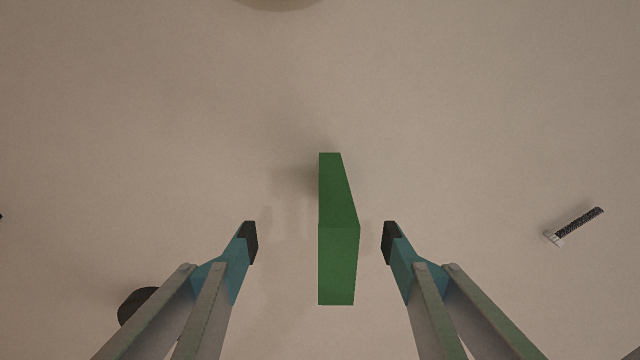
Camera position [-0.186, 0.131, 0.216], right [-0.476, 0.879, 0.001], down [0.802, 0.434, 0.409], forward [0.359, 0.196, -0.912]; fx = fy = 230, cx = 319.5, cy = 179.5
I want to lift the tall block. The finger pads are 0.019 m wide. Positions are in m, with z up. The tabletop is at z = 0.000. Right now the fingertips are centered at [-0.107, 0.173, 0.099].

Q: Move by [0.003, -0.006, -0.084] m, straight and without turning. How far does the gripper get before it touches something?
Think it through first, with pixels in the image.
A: Path of the gripper's tip: [319, 234] to [312, 179]
Height above the table: 0.099 m to 0.014 m
After 0.067 m, the body of the gripper hits the tall block at [318, 277].
Answer: About 0.067 m
